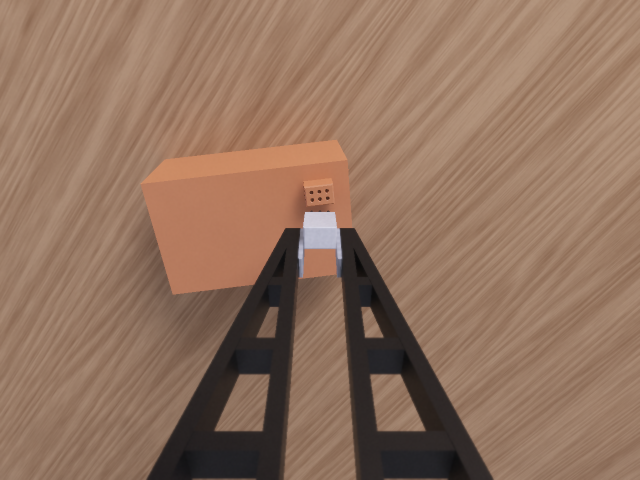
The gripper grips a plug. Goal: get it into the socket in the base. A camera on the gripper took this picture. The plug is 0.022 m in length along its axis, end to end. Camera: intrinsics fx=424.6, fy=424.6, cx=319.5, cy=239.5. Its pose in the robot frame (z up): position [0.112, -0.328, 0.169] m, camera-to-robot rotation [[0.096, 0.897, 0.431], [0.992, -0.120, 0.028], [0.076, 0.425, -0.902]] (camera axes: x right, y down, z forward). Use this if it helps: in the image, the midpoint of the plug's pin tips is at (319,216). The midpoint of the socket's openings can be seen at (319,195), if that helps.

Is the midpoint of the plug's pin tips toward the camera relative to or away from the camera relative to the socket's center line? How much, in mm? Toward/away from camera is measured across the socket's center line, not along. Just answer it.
Away, 2.4 mm
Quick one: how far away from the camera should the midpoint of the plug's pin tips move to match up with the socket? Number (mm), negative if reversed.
-2.4
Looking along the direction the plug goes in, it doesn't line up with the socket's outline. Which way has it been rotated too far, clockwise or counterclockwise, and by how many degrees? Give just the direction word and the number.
clockwise 6
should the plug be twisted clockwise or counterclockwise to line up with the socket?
counterclockwise
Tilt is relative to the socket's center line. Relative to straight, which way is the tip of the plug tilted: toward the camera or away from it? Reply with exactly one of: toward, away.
away
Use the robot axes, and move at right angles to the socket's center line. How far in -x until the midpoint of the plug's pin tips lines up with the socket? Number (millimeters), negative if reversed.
2.5
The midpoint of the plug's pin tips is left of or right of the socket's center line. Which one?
Left
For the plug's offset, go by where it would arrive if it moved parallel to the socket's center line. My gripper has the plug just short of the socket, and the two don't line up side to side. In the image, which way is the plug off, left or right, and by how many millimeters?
Left, 1.2 mm
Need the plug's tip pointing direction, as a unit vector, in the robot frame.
[0.12, 0.06, -0.99]
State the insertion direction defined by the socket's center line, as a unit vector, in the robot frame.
[0.00, 0.00, -1.00]
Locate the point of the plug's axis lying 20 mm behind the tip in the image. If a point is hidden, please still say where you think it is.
(319,236)
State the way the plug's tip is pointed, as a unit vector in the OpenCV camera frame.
[0.00, -0.32, 0.95]
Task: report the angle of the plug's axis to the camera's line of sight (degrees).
15 deg
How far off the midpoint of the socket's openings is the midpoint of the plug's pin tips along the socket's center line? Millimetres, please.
11.4 mm
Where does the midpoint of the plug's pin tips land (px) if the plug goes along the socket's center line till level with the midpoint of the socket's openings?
(317,203)
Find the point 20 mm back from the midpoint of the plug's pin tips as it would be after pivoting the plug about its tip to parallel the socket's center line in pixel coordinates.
(325,244)
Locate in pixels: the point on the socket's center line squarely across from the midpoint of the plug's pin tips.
(322,208)
